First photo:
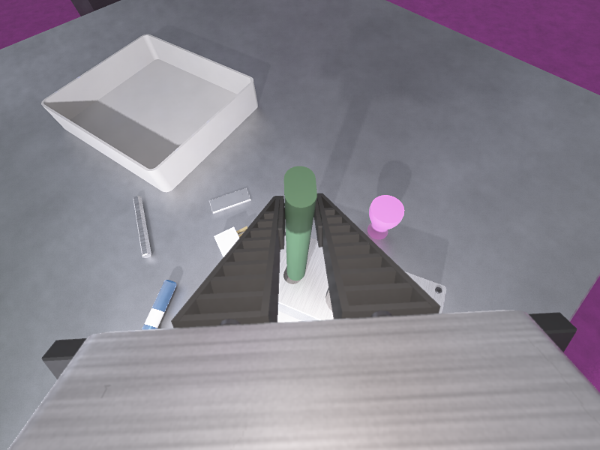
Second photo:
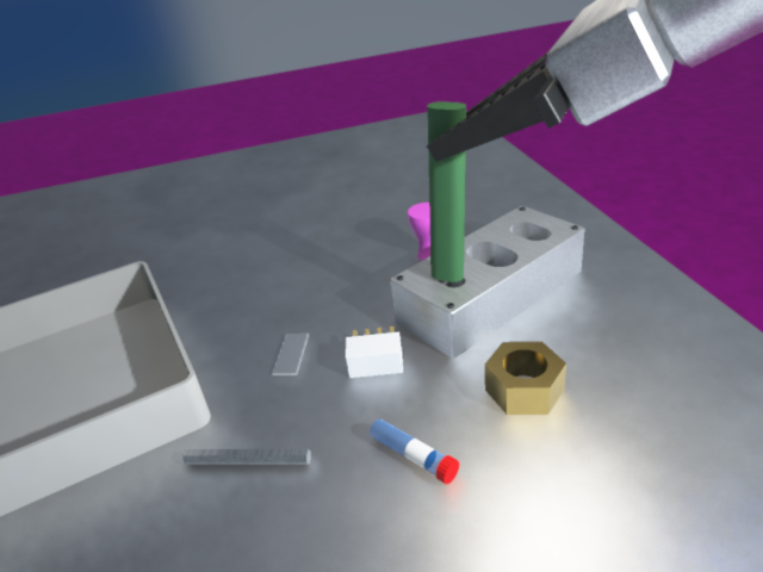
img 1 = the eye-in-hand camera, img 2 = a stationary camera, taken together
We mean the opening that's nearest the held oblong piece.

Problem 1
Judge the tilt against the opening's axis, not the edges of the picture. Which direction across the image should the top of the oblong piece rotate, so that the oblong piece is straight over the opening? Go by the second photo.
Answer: Left

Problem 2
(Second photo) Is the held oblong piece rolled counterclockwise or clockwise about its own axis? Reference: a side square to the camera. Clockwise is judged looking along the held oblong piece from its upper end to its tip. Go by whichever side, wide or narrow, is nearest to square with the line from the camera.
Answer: clockwise

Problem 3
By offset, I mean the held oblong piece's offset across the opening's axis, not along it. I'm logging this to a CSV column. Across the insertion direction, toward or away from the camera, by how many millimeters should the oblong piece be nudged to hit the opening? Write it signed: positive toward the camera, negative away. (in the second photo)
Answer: 1.7

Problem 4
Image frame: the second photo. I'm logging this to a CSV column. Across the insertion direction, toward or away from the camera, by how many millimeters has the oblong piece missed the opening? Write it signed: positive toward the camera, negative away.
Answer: -1.7

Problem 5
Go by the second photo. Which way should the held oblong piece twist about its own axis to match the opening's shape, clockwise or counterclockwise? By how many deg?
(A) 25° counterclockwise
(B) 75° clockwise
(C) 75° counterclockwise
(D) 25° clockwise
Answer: D

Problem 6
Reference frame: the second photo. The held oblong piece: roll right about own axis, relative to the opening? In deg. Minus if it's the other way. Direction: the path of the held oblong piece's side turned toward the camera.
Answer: 25

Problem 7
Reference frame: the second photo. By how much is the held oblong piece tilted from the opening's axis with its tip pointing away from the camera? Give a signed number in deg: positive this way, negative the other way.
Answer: -2
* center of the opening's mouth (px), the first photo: (294, 270)
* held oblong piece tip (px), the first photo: (295, 266)
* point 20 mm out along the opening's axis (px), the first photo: (293, 260)
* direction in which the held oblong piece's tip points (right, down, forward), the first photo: [-0.02, 0.46, 0.89]
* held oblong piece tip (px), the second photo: (447, 275)
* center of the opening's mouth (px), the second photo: (450, 279)
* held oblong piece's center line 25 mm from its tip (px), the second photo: (447, 240)
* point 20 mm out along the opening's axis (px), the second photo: (448, 252)
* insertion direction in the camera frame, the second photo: [0.11, 0.82, 0.56]
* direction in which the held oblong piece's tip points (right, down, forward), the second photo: [0.06, 0.85, 0.53]
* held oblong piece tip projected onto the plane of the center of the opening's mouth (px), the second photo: (447, 277)
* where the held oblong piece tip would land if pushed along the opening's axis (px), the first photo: (296, 267)

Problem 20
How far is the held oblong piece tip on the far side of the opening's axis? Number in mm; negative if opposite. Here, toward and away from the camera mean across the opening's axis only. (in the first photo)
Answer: 2.0

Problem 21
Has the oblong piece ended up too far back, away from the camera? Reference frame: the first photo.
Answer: Yes
